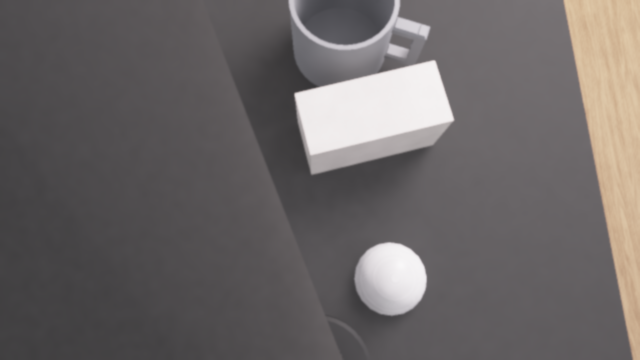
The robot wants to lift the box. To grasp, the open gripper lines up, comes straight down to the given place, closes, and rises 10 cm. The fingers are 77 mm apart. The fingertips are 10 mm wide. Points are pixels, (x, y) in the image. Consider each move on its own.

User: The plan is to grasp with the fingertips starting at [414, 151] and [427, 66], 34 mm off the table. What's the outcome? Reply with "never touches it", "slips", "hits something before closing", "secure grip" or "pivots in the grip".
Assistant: secure grip

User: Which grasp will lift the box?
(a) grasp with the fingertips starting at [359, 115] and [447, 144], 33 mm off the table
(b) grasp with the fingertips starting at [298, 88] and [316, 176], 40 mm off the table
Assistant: (b)
